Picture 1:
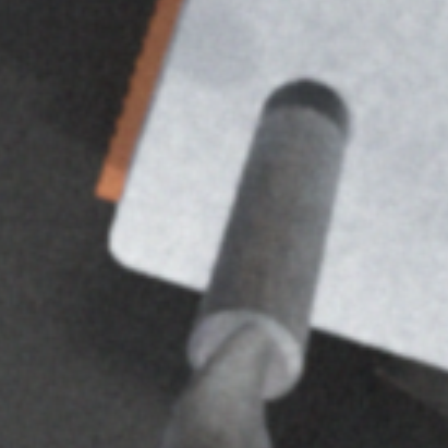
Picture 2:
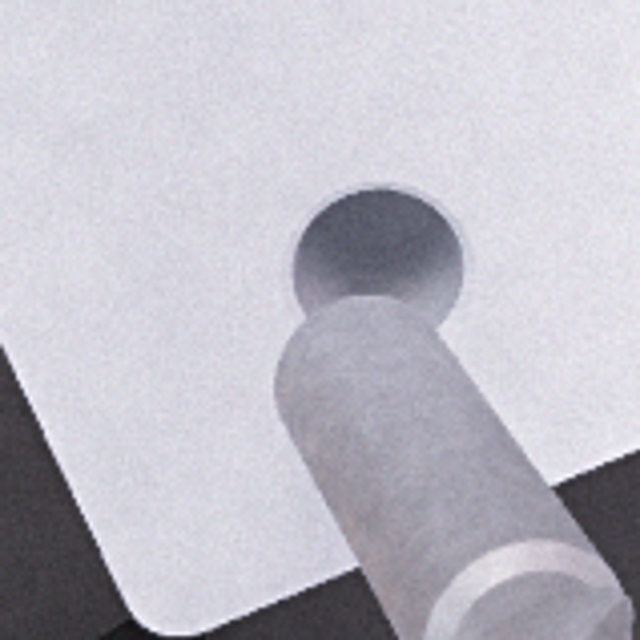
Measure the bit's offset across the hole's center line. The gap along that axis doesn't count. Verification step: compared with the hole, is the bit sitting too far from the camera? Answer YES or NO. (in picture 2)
YES
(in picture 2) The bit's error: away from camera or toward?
Away from the camera.
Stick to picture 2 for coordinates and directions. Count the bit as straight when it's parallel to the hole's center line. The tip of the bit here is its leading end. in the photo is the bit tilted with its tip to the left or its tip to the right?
left
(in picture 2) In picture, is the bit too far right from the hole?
No
